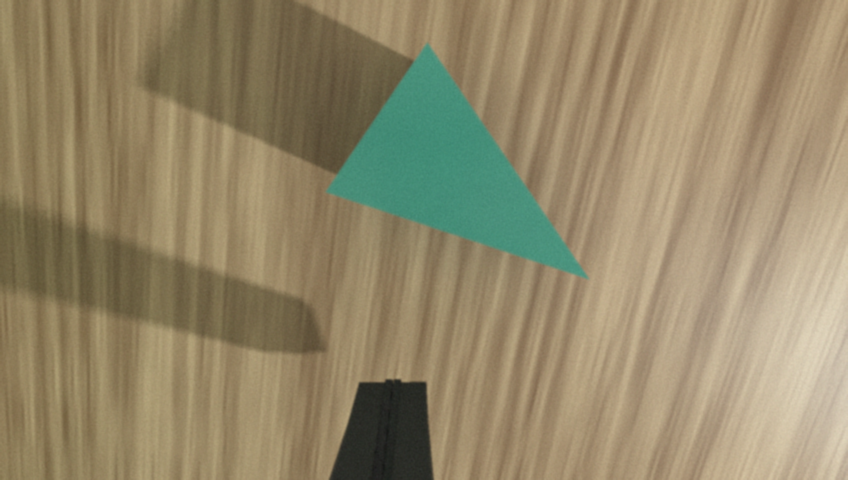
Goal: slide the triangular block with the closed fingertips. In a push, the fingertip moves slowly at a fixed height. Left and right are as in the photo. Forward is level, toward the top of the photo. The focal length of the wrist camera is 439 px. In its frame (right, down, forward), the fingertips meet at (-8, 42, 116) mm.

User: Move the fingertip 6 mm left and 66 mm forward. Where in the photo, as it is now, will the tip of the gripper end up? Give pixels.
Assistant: (365, 143)

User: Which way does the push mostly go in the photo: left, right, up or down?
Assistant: up

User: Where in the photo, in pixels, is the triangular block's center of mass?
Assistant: (446, 171)

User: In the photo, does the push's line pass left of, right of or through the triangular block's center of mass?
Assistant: Left of it

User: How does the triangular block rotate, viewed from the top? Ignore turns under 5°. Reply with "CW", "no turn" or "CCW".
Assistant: CW

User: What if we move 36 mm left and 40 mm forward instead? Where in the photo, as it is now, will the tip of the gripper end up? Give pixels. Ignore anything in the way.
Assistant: (247, 251)

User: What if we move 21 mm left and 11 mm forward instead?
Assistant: (312, 362)

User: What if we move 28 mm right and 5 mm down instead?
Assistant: (499, 390)

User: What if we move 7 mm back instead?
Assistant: (394, 423)
